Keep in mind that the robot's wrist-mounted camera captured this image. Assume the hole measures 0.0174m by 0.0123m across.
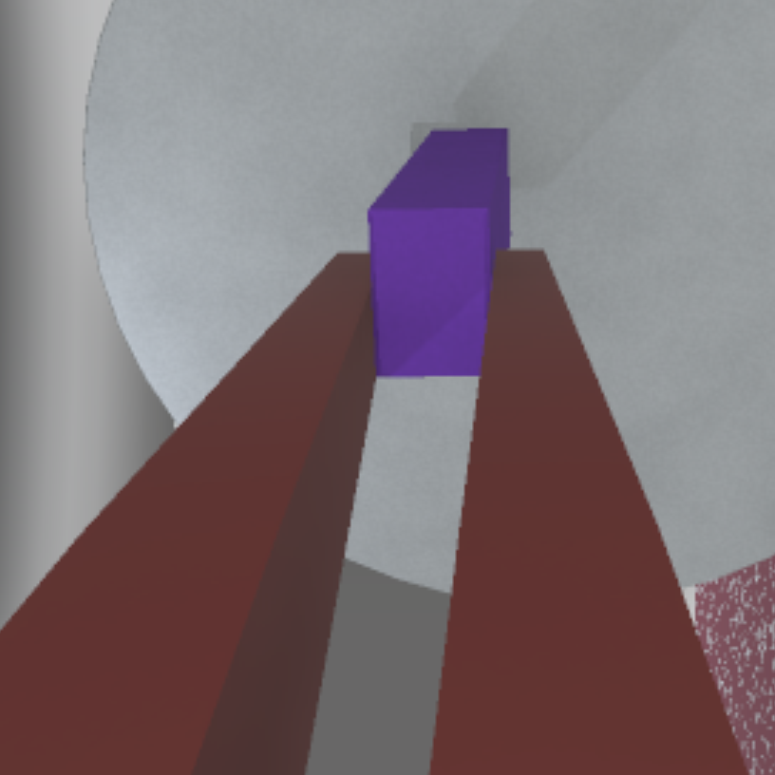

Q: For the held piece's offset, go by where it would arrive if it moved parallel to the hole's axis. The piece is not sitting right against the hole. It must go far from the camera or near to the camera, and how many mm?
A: Far from the camera, by 1.0 mm.
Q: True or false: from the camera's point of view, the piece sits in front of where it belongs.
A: True
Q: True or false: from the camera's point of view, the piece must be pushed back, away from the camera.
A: True
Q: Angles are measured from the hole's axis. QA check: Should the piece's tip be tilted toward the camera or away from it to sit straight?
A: The tip should be tilted 10.6° toward the camera.
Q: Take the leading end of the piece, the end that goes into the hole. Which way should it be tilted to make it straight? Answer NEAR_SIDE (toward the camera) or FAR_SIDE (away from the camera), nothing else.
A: NEAR_SIDE
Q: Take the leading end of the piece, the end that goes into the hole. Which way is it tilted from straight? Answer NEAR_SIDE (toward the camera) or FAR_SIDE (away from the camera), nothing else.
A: FAR_SIDE
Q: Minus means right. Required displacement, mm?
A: 3.3 mm
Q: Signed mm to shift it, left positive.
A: 3.3 mm
